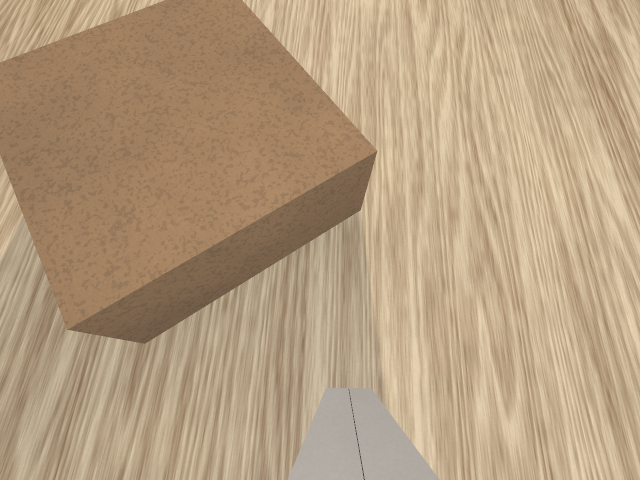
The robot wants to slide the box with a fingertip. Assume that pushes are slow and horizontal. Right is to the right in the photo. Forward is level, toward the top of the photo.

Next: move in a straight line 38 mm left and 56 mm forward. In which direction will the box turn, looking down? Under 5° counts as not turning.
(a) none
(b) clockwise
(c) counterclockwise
a

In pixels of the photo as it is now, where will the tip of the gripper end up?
[239, 232]

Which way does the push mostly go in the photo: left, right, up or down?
up

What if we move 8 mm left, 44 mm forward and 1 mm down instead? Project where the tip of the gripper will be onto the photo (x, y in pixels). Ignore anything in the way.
[319, 265]

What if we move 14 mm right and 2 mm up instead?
[396, 403]

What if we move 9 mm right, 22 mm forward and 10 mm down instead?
[367, 332]

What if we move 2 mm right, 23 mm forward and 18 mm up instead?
[358, 315]

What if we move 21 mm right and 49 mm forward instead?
[402, 251]

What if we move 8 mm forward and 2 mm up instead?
[347, 375]
